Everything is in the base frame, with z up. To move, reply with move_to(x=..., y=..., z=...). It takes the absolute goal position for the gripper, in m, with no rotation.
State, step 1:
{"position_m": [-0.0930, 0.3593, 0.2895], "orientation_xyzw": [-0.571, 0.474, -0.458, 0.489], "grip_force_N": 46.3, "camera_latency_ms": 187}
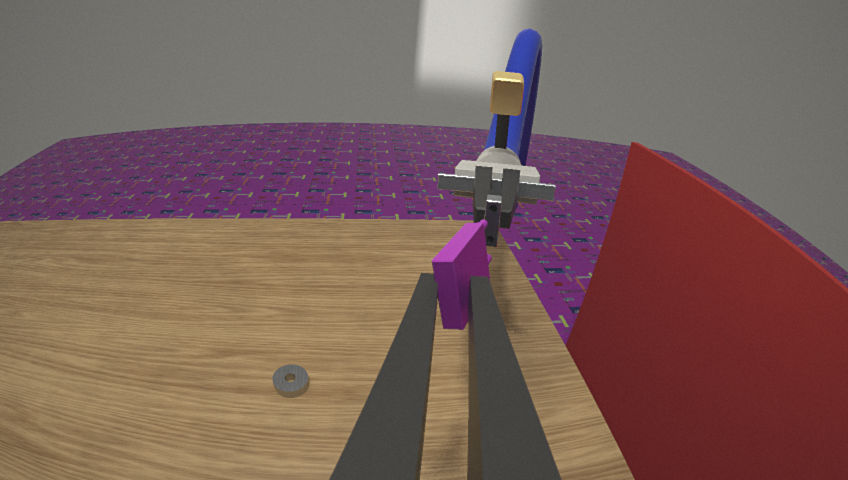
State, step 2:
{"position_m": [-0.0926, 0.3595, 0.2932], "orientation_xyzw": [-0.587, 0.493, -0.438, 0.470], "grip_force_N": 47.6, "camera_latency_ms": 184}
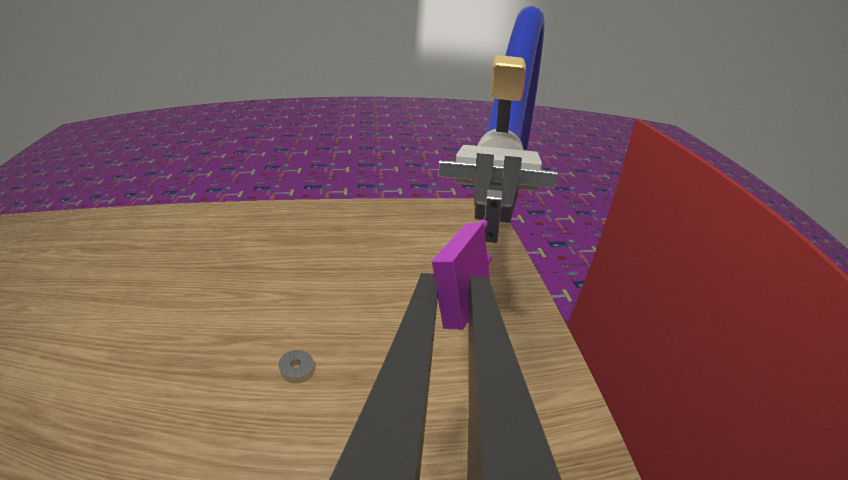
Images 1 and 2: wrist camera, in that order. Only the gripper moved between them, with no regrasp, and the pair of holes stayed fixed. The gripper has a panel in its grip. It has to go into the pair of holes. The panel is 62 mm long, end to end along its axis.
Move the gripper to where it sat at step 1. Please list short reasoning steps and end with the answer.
Now at [-0.0926, 0.3595, 0.2932]
Move by [-0.0004, -0.0002, -0.0037]
x: -0.0926 - 0.0004 = -0.0930
y: 0.3595 - 0.0002 = 0.3593
z: 0.2932 - 0.0037 = 0.2895
So: move_to(x=-0.0930, y=0.3593, z=0.2895)
